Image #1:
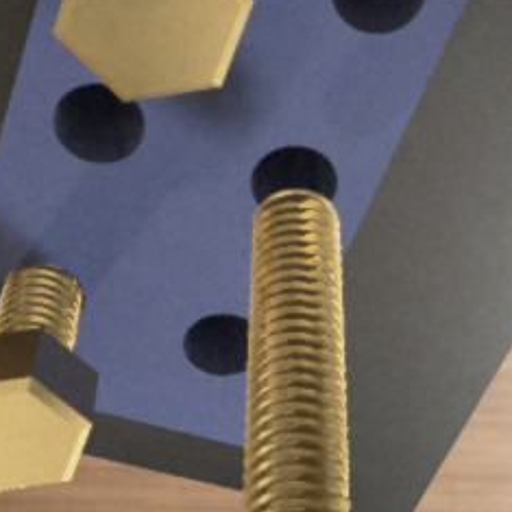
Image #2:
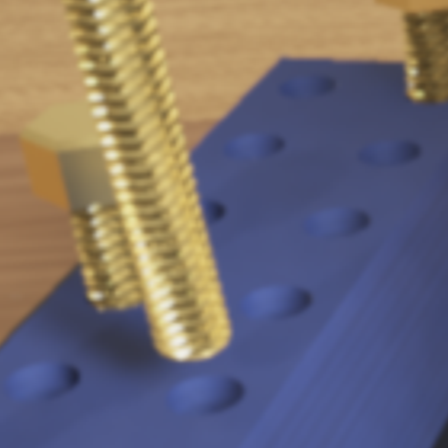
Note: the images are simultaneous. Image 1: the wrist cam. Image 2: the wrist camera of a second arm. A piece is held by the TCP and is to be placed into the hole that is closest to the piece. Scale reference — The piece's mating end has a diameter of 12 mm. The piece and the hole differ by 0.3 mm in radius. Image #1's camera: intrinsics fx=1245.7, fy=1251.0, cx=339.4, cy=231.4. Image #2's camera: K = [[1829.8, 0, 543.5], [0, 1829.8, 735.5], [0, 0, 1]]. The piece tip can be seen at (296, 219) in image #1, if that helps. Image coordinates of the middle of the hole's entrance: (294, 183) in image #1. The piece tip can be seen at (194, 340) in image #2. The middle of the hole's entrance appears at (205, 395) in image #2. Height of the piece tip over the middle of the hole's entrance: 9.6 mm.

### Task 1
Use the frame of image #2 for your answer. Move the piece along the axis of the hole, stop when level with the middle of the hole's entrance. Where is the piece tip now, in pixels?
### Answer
(205, 394)

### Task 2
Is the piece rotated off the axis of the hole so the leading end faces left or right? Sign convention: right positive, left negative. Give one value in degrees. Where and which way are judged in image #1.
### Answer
2

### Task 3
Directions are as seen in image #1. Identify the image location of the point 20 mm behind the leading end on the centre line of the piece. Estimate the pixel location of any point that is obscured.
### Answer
(296, 322)

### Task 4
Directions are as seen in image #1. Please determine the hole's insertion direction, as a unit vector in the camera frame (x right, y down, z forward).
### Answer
[-0.06, -0.56, 0.82]

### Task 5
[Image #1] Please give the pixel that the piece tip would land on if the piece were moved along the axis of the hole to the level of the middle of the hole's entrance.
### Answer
(294, 182)

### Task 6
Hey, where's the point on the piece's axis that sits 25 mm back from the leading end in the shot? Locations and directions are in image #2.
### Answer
(157, 197)

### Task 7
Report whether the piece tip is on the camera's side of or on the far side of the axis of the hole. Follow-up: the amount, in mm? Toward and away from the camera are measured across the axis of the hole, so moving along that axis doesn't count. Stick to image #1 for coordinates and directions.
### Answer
0.2 mm to the camera's side

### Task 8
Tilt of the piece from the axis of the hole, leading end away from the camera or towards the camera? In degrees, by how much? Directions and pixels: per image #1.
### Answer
7° towards

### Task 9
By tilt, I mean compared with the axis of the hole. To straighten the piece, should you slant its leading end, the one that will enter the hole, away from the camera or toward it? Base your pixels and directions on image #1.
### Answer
away

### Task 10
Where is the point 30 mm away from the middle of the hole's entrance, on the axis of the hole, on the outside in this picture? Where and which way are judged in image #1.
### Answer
(301, 312)

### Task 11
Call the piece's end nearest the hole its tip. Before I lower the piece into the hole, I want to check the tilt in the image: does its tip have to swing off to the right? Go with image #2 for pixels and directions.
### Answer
No
